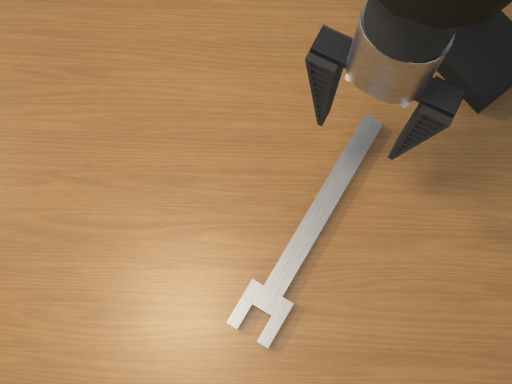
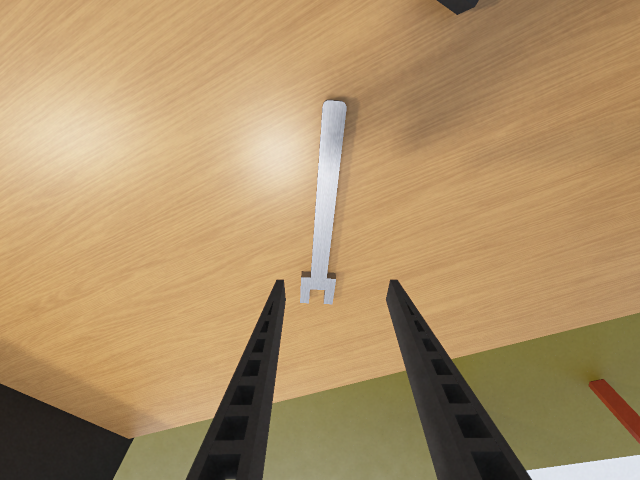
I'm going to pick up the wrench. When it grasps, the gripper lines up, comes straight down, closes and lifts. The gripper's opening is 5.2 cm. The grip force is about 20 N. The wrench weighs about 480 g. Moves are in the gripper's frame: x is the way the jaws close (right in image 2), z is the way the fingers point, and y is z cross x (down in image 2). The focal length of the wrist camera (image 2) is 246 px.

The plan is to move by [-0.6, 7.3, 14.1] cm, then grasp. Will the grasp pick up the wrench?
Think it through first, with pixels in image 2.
Open fingertips: [297, 247] and [342, 247]
Their height above the table: 0.8 cm
Way in: clear.
The fingers overlap it by 0.4 cm from their tips.
Width at the pads: 2.0 cm
Once gripped, the pads press on it head-on.
Weight: about 480 g
Center of mass: [322, 232], 1.8 cm horizontally from the middle of where it's gripped
The pads can hold that.
Answer: Yes.

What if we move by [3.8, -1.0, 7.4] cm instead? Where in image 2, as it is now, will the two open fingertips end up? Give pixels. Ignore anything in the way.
[347, 208] and [417, 208]

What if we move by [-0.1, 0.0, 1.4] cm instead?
[285, 271] and [379, 271]
